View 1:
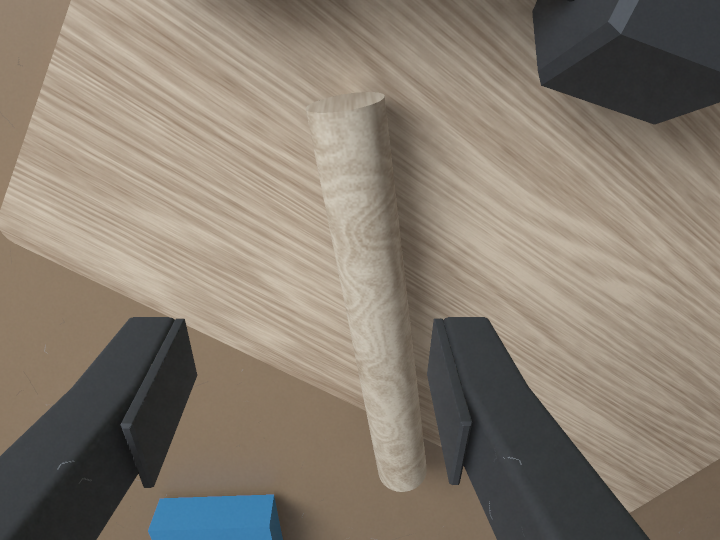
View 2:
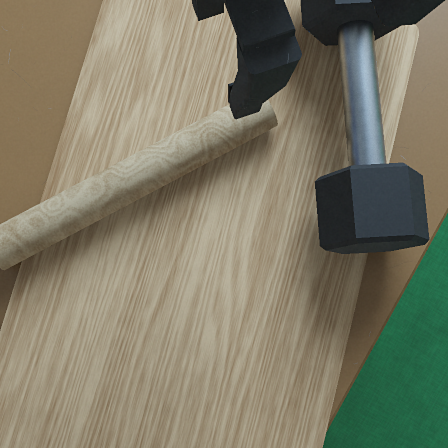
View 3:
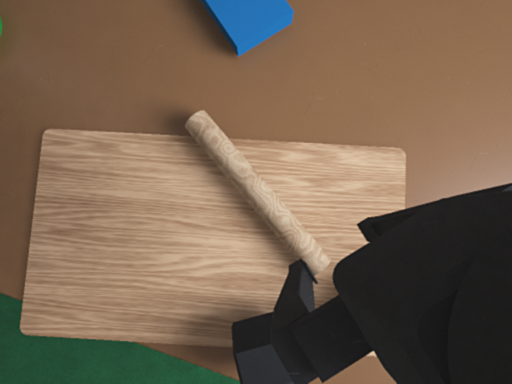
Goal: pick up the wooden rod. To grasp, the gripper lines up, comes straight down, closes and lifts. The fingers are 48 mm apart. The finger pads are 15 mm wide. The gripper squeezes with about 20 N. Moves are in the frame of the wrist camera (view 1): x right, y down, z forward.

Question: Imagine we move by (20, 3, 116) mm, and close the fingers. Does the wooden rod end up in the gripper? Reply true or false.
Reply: true

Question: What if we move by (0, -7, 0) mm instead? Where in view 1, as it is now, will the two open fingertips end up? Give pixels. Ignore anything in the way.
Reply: (192, 311) and (429, 311)
